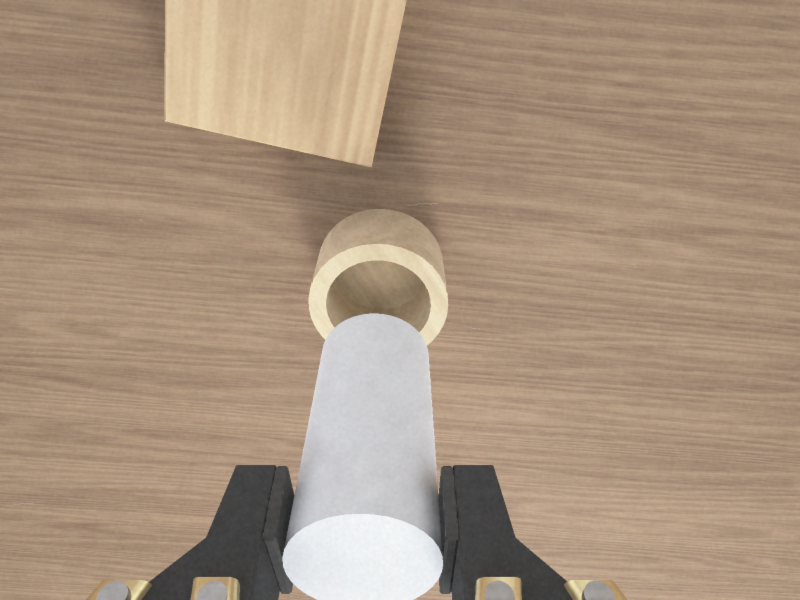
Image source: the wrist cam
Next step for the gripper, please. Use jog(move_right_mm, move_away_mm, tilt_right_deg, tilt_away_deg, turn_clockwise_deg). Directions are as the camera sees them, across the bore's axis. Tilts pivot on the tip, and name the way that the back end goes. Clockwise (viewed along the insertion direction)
jog(0.0, 0.0, 0, 0, 0)
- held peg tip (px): [375, 357]
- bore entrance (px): [378, 306]
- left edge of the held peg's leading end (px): [322, 354]
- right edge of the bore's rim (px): [430, 309]
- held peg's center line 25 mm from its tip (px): [371, 424]
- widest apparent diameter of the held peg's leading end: 106 px
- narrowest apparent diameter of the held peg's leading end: 83 px
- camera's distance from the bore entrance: 17.3 cm
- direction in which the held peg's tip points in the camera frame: [0.00, -0.53, 0.84]
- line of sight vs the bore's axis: 33.1 deg
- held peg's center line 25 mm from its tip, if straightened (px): [371, 424]
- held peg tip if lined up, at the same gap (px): [375, 357]
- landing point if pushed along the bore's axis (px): [378, 306]
